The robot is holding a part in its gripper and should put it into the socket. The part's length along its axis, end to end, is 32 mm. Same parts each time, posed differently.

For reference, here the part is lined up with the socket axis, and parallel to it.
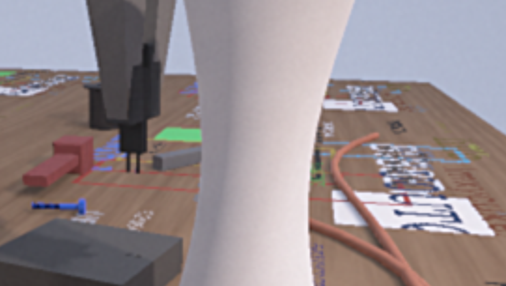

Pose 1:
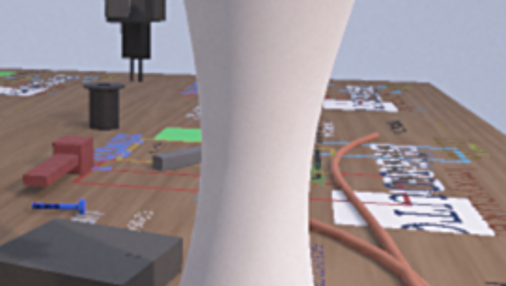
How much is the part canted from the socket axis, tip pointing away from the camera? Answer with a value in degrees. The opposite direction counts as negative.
0
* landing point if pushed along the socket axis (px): (135, 256)
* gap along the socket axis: 56.0 mm

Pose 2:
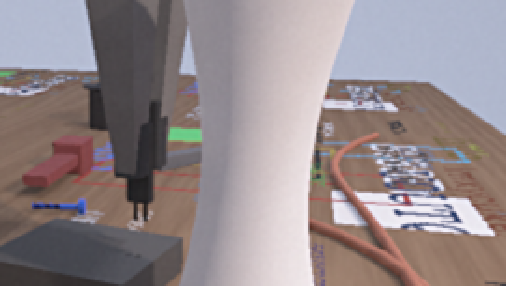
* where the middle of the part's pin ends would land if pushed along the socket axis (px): (140, 250)
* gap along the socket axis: 10.5 mm

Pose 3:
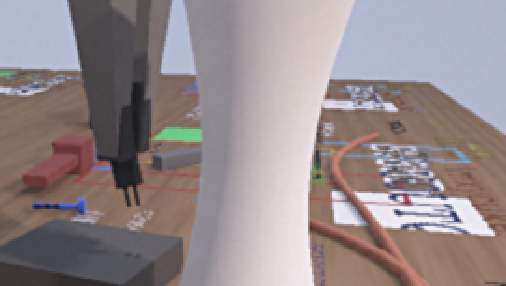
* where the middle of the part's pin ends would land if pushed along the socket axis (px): (133, 253)
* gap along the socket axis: 16.6 mm

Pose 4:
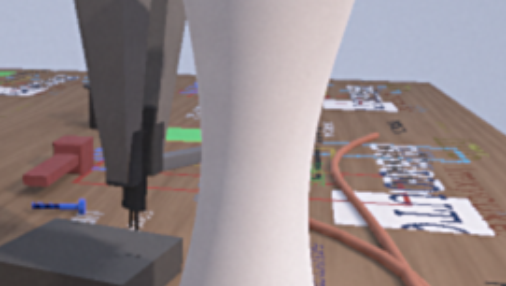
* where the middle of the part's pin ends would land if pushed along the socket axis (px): (133, 255)
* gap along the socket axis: 9.3 mm

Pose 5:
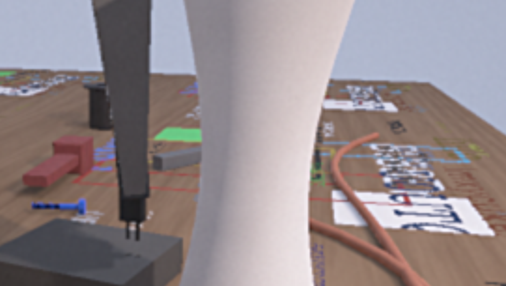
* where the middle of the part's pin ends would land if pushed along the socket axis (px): (132, 255)
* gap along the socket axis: 5.4 mm
